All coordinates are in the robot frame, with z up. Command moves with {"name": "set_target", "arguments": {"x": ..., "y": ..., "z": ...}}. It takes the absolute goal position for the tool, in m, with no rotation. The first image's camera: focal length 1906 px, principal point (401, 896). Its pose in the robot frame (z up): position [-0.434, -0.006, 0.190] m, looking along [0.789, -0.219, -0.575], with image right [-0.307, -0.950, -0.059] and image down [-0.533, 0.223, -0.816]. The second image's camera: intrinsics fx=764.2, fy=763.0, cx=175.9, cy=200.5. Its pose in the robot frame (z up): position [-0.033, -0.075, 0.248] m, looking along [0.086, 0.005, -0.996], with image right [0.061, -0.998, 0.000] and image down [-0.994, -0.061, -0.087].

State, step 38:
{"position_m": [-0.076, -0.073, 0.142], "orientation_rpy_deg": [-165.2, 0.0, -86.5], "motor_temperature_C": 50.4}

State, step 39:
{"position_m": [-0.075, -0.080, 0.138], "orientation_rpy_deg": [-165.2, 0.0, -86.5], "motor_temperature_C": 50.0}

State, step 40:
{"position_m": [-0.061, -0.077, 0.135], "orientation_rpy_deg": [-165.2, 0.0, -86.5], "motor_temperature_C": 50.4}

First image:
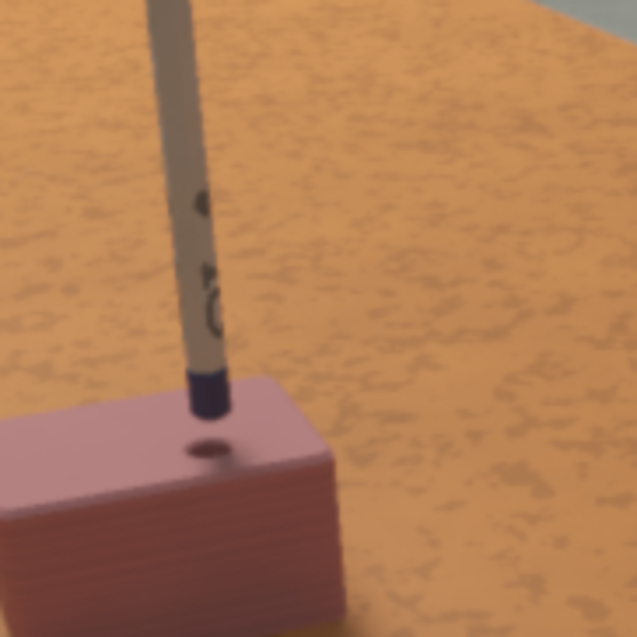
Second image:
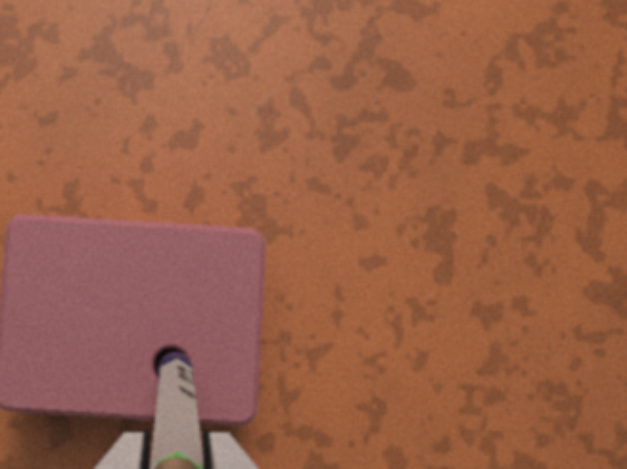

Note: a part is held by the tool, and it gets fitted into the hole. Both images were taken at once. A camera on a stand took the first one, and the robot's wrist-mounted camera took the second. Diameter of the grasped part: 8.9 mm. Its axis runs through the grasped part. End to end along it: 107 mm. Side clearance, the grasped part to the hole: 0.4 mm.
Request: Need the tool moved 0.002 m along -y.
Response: {"name": "set_target", "arguments": {"x": -0.061, "y": -0.079, "z": 0.135}}
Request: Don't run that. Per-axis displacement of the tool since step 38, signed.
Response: [0.015, -0.004, -0.007]
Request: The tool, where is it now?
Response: [-0.061, -0.077, 0.135]
